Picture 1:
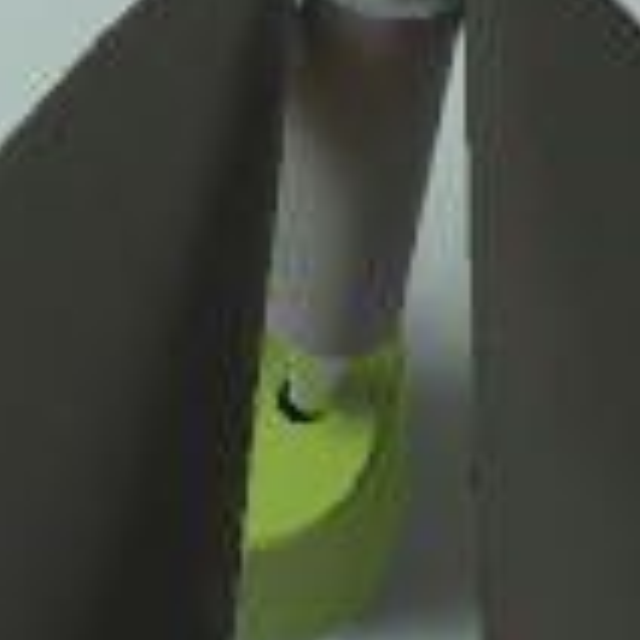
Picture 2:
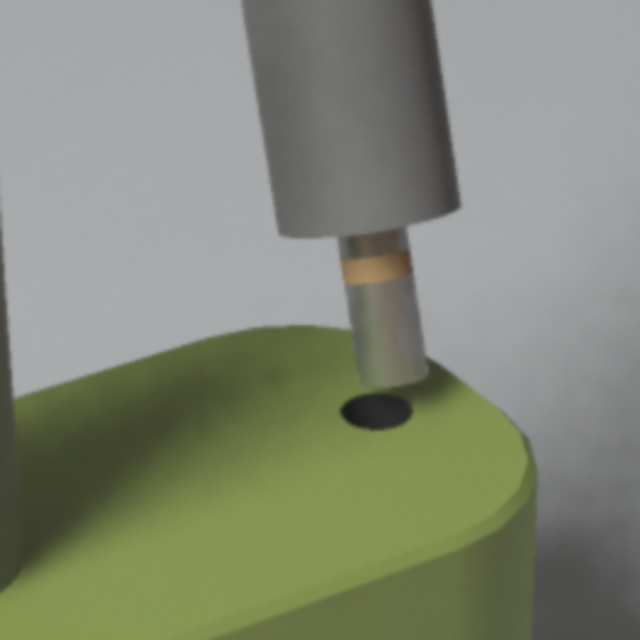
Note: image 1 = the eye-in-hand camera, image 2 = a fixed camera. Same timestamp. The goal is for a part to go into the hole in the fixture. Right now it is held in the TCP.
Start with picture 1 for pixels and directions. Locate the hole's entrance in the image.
(304, 399)
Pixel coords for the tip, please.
(314, 396)
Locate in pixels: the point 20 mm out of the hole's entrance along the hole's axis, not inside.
(289, 294)
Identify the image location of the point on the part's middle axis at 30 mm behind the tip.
(360, 128)
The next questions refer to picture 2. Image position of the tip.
(394, 380)
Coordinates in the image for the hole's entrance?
(376, 411)
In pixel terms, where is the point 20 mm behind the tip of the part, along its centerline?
(347, 71)
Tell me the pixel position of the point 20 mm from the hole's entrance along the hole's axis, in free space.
(377, 131)
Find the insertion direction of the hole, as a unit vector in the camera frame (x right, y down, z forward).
[-0.01, 0.83, 0.56]
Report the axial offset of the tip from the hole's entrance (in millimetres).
2.2 mm
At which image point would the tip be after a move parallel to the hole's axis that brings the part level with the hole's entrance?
(394, 408)
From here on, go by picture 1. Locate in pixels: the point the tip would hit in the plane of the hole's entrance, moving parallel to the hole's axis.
(315, 406)
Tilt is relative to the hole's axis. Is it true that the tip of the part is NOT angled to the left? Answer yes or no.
no
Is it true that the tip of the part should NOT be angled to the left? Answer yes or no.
yes
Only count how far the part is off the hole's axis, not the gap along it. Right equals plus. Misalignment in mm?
0.9 mm
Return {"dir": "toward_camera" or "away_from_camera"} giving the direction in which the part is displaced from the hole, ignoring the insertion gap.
{"dir": "toward_camera"}
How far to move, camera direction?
0.8 mm away from the camera.
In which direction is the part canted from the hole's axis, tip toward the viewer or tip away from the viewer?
Toward
